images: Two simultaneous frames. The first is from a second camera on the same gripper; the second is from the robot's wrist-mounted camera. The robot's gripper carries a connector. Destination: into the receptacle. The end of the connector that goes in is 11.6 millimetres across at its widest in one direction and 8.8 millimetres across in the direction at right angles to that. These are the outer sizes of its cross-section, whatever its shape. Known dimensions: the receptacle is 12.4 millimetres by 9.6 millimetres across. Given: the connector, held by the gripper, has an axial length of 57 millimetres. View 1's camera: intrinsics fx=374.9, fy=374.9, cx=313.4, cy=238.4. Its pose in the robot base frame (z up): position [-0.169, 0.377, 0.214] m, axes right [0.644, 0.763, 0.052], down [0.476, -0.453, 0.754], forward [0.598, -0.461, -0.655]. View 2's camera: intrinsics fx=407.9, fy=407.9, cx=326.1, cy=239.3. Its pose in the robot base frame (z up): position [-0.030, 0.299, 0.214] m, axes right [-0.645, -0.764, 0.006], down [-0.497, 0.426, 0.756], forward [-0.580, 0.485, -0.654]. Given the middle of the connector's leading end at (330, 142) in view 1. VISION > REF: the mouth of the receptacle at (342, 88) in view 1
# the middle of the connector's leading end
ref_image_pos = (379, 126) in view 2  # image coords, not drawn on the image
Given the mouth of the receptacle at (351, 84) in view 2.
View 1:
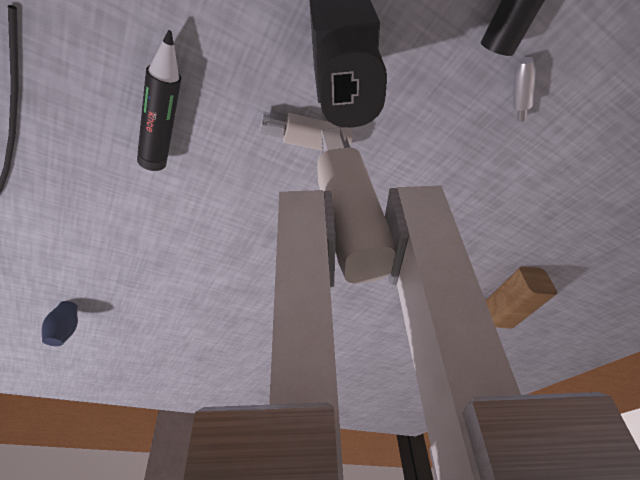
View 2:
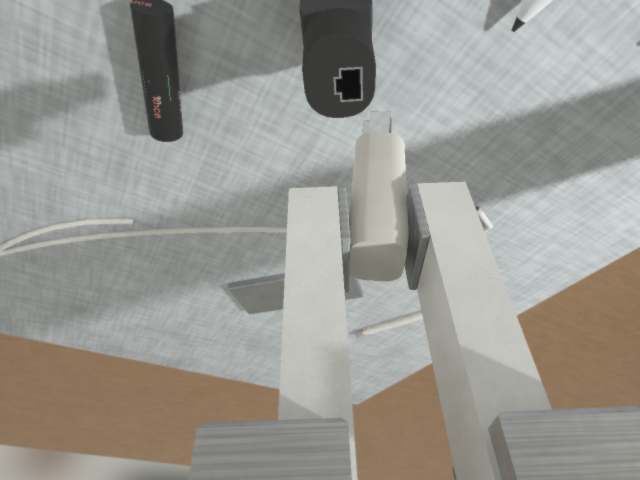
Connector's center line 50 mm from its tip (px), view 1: (363, 247)
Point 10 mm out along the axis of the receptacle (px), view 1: (345, 101)
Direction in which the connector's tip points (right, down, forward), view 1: [-0.15, -0.75, 0.65]
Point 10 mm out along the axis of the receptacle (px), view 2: (352, 98)
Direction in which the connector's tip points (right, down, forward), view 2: [0.09, -0.75, 0.65]
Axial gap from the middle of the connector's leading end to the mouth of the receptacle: 33 mm
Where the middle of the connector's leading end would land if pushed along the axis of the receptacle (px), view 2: (371, 77)
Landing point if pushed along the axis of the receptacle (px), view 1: (324, 96)
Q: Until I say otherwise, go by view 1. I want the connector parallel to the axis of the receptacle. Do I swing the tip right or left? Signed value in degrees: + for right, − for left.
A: 6
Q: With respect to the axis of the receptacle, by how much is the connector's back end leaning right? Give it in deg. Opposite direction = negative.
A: 6
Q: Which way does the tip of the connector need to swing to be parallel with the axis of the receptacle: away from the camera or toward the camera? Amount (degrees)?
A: Away, 1°
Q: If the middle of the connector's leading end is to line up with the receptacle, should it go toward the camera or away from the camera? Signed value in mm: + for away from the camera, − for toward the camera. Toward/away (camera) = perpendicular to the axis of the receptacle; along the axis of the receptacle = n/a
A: -2
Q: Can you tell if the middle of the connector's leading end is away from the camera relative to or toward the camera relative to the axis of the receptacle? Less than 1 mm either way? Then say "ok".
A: Away
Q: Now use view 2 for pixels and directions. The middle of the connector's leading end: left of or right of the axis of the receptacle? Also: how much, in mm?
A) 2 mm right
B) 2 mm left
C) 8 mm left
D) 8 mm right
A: D
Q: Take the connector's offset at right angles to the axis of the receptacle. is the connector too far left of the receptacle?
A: no
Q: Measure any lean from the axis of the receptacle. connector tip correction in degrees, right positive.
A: -6
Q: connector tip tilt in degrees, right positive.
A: 6
